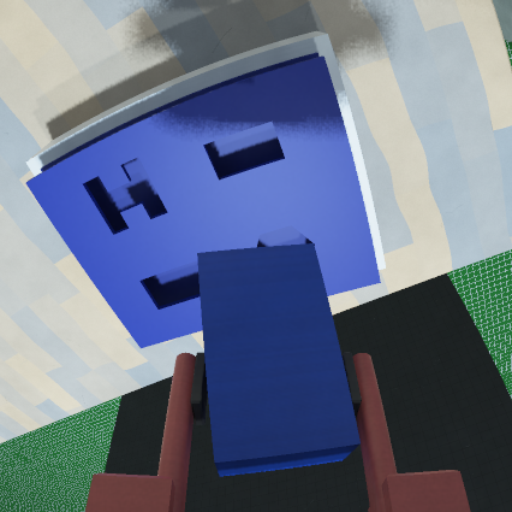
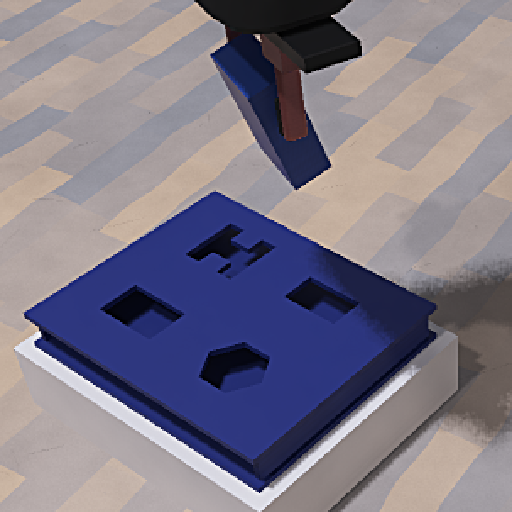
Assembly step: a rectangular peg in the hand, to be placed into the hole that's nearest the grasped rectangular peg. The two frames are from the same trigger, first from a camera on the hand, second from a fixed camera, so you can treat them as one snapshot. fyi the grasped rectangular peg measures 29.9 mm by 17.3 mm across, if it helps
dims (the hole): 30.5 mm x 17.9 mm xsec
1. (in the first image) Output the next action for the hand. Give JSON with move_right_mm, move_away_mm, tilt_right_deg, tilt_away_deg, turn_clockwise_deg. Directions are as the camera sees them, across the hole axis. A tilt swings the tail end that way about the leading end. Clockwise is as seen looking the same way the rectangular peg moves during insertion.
{"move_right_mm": -4.3, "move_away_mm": -6.2, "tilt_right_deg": -7, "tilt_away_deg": -19, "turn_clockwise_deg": -20}

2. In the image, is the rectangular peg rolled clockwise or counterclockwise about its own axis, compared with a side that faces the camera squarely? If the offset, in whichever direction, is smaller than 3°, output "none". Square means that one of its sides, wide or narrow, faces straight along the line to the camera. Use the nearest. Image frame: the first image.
clockwise

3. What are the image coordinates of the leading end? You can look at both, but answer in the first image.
[255, 267]

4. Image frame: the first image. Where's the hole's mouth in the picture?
[244, 151]

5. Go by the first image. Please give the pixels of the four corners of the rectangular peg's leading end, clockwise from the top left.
[197, 252], [313, 243], [305, 281], [202, 291]

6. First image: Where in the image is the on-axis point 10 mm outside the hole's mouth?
[244, 158]

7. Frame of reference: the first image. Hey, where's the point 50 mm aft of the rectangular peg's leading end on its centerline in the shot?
[283, 452]

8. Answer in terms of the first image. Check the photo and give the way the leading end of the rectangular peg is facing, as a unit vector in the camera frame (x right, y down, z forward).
[-0.13, -0.90, 0.41]

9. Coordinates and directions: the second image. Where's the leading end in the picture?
[295, 156]

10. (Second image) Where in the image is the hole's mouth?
[321, 299]

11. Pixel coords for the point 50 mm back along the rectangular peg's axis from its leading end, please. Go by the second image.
[250, 68]

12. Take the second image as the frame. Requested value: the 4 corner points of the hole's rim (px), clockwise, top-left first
[283, 296], [310, 276], [359, 303], [333, 324]

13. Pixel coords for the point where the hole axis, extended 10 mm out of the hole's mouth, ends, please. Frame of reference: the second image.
[319, 283]

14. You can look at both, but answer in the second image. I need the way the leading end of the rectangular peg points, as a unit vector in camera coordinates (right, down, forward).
[0.19, 0.45, 0.87]

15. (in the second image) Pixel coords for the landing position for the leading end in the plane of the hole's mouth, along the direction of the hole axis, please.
[313, 309]

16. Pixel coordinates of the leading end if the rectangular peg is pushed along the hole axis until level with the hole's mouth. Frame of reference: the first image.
[254, 164]

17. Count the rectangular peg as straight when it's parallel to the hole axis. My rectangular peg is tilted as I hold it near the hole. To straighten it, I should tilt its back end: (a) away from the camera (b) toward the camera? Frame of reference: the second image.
a

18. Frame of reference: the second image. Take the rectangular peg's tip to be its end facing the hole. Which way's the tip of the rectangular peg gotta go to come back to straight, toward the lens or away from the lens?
Toward

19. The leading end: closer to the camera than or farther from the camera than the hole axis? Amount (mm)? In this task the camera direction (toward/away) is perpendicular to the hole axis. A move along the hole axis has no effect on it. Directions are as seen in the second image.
closer, 6.3 mm
